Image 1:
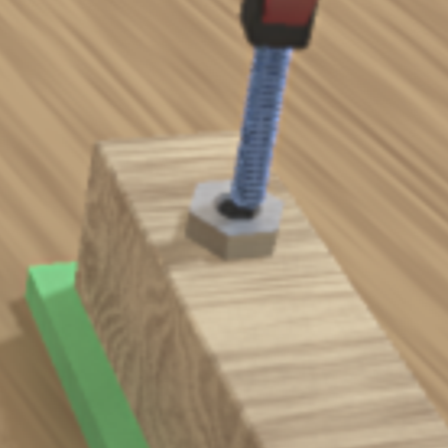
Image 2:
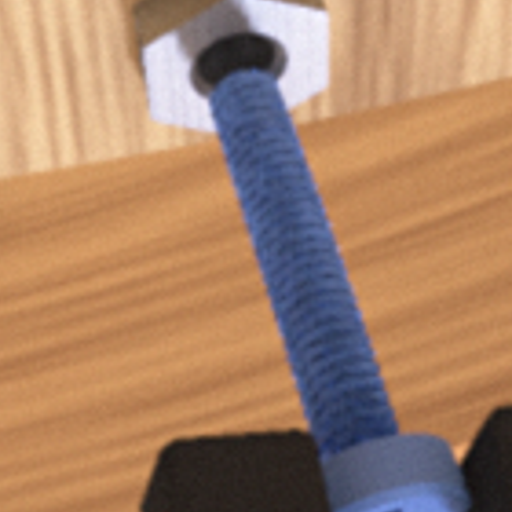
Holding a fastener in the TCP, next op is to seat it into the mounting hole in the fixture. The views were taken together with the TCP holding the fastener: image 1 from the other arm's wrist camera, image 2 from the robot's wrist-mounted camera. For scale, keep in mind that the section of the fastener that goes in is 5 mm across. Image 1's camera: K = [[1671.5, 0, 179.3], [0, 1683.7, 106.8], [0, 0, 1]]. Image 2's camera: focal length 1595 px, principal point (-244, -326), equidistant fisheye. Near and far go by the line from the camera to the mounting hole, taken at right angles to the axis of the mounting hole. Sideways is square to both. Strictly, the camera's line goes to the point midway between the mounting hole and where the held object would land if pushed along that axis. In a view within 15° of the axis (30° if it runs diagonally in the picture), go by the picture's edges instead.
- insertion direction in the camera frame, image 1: [-0.14, 0.85, 0.51]
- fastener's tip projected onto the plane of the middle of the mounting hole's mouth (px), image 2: (239, 81)
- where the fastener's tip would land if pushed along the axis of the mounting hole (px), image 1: (245, 205)
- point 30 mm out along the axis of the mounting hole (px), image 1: (274, 13)
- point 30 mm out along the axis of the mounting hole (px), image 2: (336, 458)
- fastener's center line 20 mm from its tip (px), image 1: (269, 68)
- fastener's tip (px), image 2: (242, 94)
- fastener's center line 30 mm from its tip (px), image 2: (370, 482)
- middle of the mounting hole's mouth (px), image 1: (236, 206)
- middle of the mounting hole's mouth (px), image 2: (238, 68)
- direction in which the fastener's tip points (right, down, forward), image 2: [-0.03, -0.52, 0.85]
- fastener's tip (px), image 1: (246, 198)
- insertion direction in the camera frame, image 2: [0.03, -0.53, 0.85]
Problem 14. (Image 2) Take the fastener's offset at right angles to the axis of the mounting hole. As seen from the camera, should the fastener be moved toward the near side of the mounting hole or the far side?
near
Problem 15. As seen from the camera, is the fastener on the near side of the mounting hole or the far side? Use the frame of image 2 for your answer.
far
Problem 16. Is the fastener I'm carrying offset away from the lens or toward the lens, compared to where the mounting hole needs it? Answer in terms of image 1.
It's offset away from the lens.
